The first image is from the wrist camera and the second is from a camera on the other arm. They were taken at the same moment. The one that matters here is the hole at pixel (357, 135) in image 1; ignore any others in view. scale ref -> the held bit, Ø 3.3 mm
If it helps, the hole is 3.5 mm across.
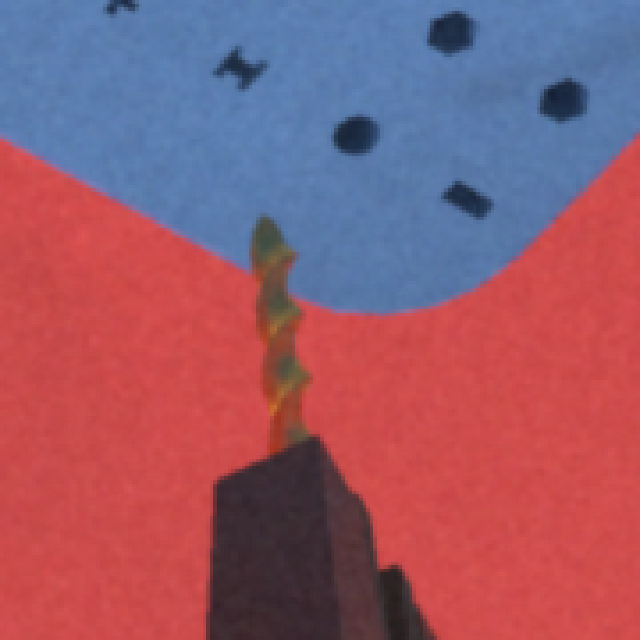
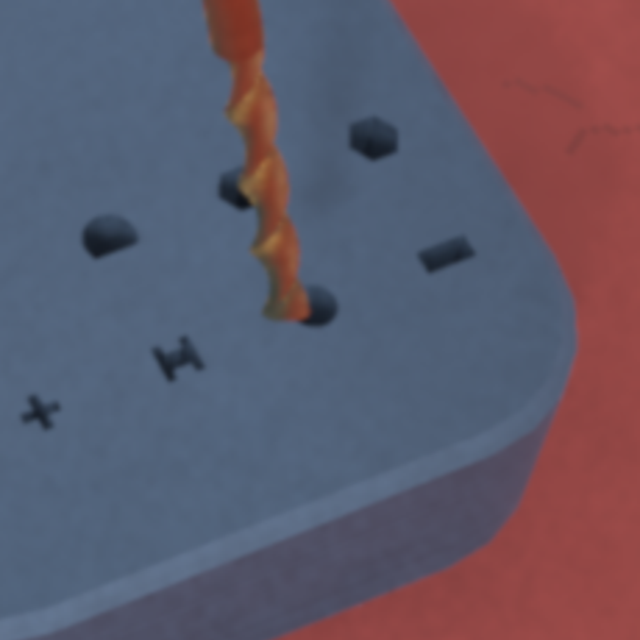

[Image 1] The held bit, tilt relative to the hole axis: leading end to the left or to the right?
right
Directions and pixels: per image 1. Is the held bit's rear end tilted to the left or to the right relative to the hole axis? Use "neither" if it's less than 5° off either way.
neither
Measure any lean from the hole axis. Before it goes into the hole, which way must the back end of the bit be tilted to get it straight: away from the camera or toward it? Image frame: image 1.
The back end must be tilted 12° away from the camera.
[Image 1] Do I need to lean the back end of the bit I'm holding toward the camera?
No.
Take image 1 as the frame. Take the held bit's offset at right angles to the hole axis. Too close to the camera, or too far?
Too close.
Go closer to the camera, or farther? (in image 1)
Farther.
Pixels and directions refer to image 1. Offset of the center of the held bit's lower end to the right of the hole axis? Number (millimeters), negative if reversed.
-7.4
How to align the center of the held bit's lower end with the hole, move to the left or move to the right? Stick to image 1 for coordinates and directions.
right
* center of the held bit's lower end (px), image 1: (271, 234)
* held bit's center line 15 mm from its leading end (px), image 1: (283, 344)
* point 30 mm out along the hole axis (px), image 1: (431, 418)
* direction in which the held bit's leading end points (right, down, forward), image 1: [-0.01, -0.38, 0.92]
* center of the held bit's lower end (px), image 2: (285, 312)
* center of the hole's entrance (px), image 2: (313, 305)
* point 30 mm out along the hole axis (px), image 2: (373, 70)
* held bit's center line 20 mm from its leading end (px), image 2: (257, 151)
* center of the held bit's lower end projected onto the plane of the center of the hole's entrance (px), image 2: (266, 388)
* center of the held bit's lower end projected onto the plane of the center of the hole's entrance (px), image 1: (251, 141)
